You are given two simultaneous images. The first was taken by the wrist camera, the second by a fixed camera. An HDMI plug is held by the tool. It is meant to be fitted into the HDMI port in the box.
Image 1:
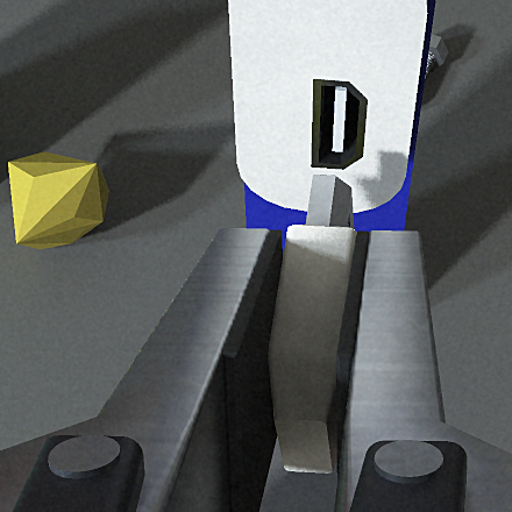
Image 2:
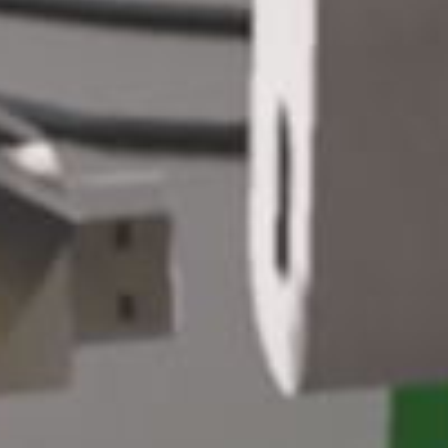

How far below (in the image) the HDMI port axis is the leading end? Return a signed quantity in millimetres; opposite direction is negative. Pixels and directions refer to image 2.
4.5
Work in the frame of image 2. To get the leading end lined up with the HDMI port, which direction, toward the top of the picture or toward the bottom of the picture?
up
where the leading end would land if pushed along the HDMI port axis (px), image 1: [340, 152]
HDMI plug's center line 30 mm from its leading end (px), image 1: [306, 434]
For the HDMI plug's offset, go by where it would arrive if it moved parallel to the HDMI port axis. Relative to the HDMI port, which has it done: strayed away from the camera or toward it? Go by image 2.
away
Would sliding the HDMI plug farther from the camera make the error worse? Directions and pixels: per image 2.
Yes
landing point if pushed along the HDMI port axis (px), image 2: [283, 249]
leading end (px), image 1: [335, 209]
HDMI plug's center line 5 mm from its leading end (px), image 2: [112, 262]
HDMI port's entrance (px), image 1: [338, 126]
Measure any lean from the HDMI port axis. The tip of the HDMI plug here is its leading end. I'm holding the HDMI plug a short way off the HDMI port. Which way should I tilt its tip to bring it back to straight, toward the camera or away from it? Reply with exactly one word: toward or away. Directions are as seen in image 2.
away
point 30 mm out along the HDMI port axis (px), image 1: [320, 330]
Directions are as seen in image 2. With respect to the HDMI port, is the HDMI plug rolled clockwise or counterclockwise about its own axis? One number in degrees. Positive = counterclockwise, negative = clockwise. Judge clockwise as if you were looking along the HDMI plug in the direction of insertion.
5
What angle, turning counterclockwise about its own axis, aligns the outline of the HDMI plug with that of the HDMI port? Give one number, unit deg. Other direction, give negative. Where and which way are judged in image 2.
-5
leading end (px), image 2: [172, 257]
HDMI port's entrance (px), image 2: [283, 195]
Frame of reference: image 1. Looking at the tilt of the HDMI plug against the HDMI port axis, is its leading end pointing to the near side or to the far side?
near side
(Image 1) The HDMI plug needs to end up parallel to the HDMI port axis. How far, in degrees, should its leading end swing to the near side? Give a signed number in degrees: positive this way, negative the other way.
-2
